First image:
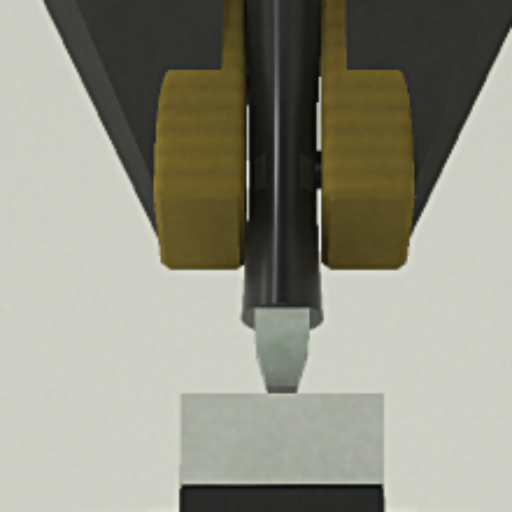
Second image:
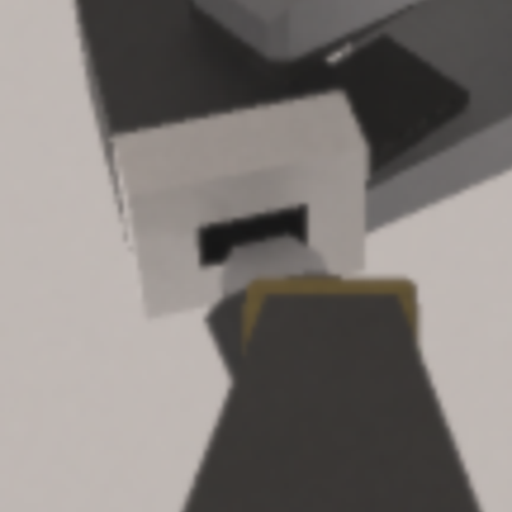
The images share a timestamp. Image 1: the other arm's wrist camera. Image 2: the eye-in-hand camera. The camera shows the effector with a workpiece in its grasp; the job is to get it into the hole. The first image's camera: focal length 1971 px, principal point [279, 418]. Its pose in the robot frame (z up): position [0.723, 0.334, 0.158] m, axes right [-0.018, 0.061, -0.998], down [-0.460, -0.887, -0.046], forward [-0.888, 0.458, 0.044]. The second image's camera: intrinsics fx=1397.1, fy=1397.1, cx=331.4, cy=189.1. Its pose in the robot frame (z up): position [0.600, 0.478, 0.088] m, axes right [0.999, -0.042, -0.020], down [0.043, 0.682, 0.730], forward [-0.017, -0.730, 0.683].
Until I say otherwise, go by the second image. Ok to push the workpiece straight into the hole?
Yes. It's lined up and straight, so push it straight in.
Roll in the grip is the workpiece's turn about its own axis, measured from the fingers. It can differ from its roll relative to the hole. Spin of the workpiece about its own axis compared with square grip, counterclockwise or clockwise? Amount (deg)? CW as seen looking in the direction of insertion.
0 degrees
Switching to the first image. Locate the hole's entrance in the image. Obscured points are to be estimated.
[281, 412]
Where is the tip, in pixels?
[281, 390]
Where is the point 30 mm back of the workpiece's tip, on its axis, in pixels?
[283, 6]
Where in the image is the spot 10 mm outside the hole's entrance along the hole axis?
[281, 281]
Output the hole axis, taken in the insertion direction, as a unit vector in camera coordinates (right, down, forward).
[0.00, 0.99, -0.15]
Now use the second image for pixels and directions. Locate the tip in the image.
[261, 251]
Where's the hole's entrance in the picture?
[253, 236]
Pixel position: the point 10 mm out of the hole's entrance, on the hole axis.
[286, 336]
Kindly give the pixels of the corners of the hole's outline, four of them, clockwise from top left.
[195, 226], [307, 203], [307, 245], [200, 269]
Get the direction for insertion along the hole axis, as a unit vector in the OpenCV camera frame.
[-0.28, -0.70, 0.66]
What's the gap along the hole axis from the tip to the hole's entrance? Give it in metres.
0.002 m
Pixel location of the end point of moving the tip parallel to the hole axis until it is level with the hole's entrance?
[256, 235]
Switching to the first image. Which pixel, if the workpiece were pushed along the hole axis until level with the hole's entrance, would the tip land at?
[281, 412]
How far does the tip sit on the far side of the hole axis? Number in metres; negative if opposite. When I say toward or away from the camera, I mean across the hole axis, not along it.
0.000
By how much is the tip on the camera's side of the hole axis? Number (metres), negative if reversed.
0.000
